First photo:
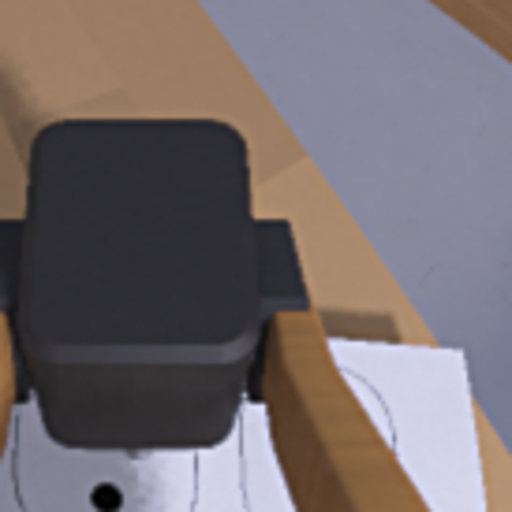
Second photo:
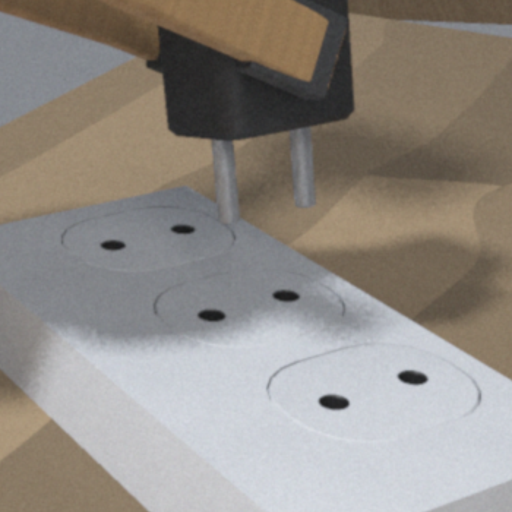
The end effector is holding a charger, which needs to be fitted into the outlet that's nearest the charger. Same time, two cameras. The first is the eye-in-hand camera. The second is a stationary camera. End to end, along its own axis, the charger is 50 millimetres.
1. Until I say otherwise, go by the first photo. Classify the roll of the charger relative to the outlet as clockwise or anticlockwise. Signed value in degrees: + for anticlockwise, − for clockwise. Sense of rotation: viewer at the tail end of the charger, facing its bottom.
0
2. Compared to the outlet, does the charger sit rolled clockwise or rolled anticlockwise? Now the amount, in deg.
0 degrees
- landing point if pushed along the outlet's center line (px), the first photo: [109, 430]
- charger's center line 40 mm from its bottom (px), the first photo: [138, 267]
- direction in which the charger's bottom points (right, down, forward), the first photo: [0.00, 0.55, 0.83]
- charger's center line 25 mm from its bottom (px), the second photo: [258, 90]
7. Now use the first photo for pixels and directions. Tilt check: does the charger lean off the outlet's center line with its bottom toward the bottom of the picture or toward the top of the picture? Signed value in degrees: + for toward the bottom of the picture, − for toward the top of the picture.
0
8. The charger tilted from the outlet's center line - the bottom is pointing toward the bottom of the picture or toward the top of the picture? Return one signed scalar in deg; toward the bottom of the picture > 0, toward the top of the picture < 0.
0
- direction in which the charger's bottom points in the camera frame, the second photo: [0.11, 0.95, 0.29]
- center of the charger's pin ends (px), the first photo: [138, 390]
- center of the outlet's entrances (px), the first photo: [107, 446]
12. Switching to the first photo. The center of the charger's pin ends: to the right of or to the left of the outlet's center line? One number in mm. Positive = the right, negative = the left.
0
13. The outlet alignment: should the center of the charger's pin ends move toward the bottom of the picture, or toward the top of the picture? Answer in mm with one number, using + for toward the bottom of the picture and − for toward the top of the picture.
3
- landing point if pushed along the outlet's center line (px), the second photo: [261, 303]
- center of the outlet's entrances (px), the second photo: [249, 305]
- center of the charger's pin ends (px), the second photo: [268, 214]
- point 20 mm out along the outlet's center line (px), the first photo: [136, 408]
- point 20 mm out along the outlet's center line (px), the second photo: [255, 217]
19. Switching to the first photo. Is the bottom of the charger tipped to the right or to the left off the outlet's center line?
right
